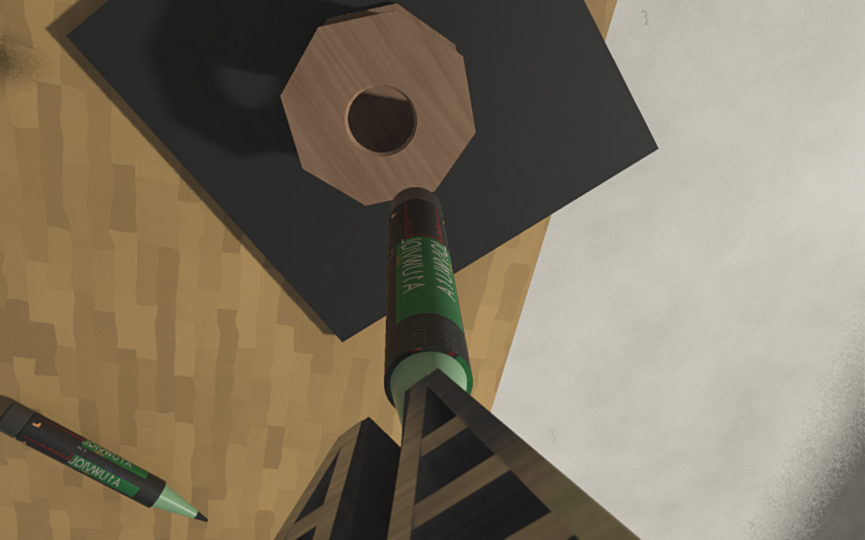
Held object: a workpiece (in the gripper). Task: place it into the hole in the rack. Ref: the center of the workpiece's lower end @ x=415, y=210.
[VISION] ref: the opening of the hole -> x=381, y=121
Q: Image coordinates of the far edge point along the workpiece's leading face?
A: x=415, y=230
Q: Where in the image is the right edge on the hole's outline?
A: x=414, y=121
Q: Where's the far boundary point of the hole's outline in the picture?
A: x=381, y=153
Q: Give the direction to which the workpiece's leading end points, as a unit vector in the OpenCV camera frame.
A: [-0.05, -0.43, 0.90]
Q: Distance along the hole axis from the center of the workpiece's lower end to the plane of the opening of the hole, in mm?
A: Can't tell exactly when looking along the axis: about 36 to 57 mm. A side view would help.
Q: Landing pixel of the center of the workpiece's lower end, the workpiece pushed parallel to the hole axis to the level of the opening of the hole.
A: x=411, y=160
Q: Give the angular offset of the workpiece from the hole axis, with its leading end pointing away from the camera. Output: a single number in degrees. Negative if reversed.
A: 1
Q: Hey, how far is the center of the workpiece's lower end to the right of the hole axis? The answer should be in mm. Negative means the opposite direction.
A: 9
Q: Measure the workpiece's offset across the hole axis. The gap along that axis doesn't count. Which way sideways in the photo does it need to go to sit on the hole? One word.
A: left
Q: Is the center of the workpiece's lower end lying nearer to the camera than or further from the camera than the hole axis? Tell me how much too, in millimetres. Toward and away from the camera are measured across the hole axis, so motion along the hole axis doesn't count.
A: Further, 12 mm
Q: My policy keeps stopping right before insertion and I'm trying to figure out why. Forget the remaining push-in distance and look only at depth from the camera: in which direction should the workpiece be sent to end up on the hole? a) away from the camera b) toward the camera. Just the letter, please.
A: b
